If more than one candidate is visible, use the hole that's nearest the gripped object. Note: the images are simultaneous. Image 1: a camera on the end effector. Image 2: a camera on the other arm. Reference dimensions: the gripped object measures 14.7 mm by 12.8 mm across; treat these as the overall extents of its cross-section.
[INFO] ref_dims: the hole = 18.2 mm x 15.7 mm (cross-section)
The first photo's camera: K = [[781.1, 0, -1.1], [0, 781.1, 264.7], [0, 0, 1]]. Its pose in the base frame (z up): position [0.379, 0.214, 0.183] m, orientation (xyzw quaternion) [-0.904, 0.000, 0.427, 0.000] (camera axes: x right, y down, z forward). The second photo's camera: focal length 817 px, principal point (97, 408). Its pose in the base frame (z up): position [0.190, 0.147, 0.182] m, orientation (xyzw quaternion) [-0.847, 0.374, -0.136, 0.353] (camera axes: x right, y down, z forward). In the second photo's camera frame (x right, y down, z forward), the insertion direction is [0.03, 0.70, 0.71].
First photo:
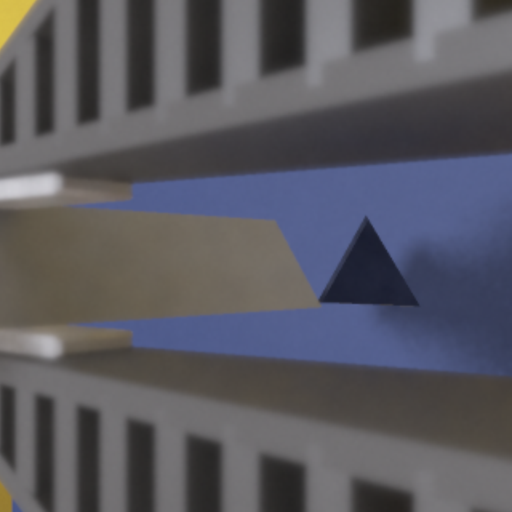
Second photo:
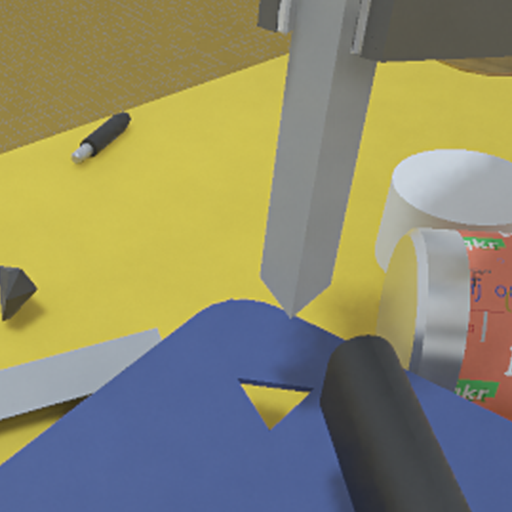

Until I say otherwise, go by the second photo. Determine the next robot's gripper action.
It's lined up and straight, so guide it straight in.
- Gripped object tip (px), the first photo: (275, 277)
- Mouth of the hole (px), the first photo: (366, 274)
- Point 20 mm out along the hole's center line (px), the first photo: (306, 275)
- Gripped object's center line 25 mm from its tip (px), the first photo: (169, 278)
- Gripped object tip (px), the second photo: (293, 293)
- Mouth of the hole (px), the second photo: (273, 398)
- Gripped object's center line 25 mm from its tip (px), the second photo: (312, 184)
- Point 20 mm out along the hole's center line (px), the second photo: (284, 332)
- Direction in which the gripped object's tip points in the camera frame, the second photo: [0.03, 0.70, 0.71]
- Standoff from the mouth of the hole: 30.2 mm
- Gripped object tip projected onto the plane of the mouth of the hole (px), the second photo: (275, 397)
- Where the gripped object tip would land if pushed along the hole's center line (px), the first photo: (370, 275)
